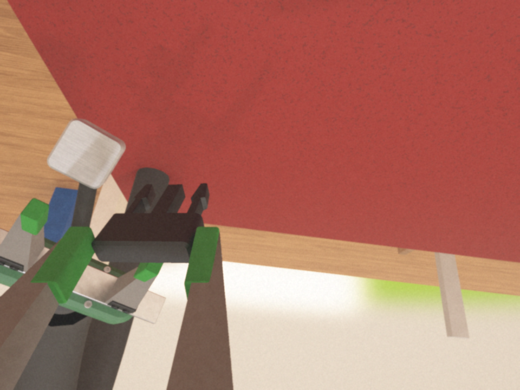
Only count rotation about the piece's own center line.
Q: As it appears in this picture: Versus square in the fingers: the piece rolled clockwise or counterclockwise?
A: counterclockwise

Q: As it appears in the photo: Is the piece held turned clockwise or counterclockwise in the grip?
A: counterclockwise

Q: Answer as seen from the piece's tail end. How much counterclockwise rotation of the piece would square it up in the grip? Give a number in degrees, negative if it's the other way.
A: -5

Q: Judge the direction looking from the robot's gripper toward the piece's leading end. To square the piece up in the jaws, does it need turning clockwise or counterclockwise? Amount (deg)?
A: clockwise, 5°
